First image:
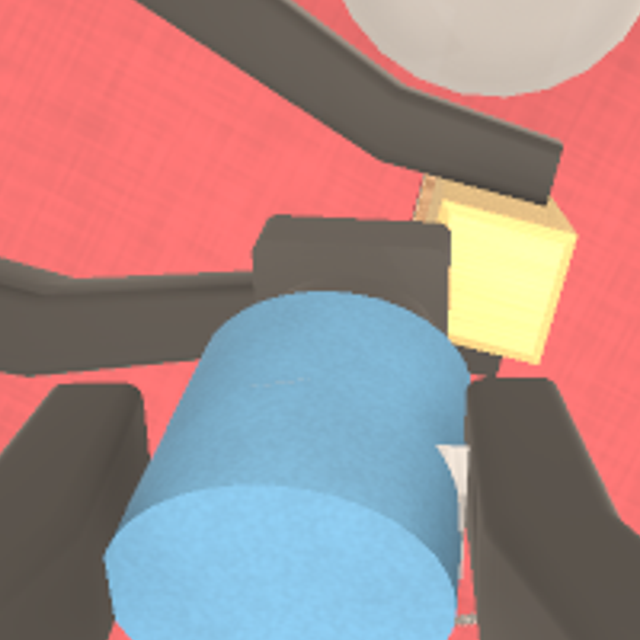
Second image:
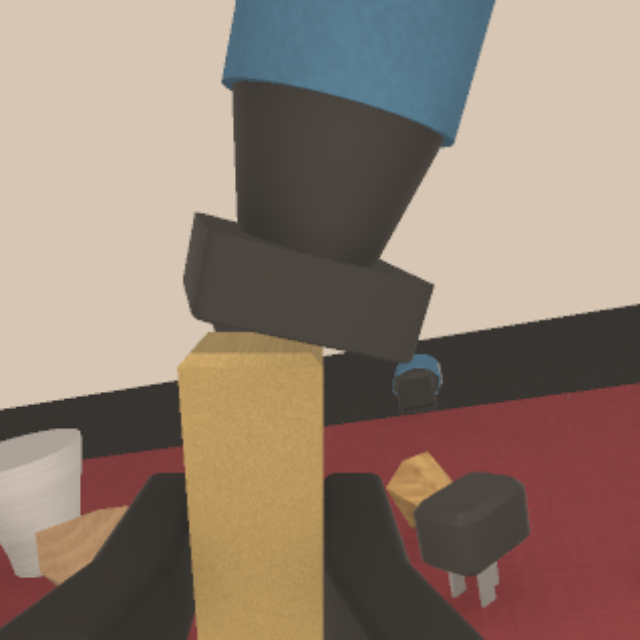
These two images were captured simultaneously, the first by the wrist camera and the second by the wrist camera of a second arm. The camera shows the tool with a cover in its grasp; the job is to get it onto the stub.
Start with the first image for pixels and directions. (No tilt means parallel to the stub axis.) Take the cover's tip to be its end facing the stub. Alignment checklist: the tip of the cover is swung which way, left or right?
right
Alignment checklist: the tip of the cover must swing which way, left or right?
left
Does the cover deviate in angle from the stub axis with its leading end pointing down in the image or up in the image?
Up
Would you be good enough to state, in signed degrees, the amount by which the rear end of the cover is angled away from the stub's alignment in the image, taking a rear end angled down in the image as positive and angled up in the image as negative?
+14°
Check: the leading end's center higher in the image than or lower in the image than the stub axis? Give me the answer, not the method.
Lower
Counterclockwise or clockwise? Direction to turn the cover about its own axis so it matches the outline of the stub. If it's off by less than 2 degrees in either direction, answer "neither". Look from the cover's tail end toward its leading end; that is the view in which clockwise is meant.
Clockwise
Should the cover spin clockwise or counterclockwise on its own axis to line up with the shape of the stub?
Clockwise
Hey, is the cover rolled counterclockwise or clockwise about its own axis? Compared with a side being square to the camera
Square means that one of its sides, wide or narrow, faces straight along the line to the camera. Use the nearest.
Counterclockwise
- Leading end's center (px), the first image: (358, 302)
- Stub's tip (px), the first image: (492, 286)
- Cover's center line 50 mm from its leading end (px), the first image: (295, 531)
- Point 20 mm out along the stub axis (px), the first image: (498, 320)
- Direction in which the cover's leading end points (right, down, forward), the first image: [0.08, -0.51, 0.86]
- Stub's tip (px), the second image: (256, 342)
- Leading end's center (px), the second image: (288, 320)
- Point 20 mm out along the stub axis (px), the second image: (251, 191)
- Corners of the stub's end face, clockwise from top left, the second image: (208, 332), (313, 332), (311, 353), (190, 353)
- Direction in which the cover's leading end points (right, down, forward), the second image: [-0.25, 0.90, 0.35]
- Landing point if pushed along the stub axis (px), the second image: (289, 368)
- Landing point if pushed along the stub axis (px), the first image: (361, 293)
